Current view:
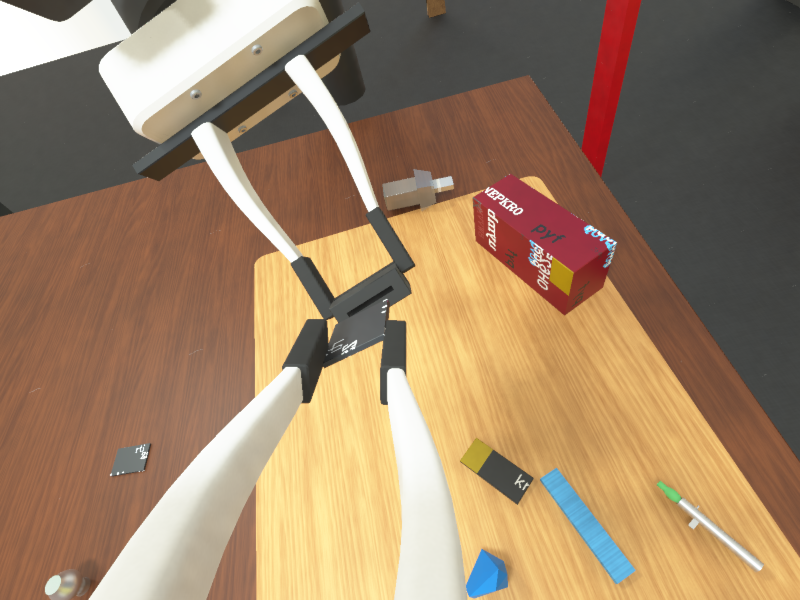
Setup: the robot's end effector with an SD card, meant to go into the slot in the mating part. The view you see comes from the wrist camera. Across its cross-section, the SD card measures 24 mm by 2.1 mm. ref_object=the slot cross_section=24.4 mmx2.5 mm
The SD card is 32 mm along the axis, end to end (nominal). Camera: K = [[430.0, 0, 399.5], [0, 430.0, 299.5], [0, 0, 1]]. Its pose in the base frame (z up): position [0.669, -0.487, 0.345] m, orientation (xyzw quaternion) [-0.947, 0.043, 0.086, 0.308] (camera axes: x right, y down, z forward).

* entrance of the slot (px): [370, 301]
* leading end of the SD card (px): [362, 313]
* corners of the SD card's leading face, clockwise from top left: [335, 324], [387, 298], [390, 302], [338, 328]
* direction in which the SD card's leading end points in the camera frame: [0.01, -0.36, 0.93]
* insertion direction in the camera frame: [-0.02, -0.24, 0.97]

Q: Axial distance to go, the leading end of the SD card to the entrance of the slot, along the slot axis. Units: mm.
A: Hard to tell when looking along the axis: about 16 to 37 mm. A side view would help.
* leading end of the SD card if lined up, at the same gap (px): [367, 316]
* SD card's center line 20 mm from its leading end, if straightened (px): [358, 328]

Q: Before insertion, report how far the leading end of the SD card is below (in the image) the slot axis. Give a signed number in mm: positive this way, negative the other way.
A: -1.1

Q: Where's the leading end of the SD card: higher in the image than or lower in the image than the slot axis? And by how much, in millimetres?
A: 1.1 mm higher

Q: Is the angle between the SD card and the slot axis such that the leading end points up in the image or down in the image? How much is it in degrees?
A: 7 degrees up

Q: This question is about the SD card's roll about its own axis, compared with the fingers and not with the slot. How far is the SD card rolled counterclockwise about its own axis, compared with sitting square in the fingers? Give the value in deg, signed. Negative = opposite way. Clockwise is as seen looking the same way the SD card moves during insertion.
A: 29

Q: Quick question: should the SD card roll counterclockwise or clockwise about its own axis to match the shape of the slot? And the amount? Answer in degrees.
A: 4 degrees counterclockwise

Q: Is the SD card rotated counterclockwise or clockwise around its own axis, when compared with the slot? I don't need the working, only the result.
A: clockwise

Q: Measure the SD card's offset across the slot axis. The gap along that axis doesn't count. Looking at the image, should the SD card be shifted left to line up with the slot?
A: No

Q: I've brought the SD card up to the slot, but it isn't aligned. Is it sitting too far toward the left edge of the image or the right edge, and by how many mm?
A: The left edge, 1.8 mm

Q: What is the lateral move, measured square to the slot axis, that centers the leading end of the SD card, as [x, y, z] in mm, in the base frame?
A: [1.5, -0.8, -1.2]

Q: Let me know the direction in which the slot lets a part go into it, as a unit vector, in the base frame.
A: [-0.12, 0.77, -0.63]

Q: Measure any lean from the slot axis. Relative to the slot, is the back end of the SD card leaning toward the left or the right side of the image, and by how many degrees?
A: Toward the left side, 2 degrees

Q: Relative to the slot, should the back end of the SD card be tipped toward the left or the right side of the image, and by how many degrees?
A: Toward the right side, 2 degrees
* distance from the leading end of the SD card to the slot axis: 2.1 mm
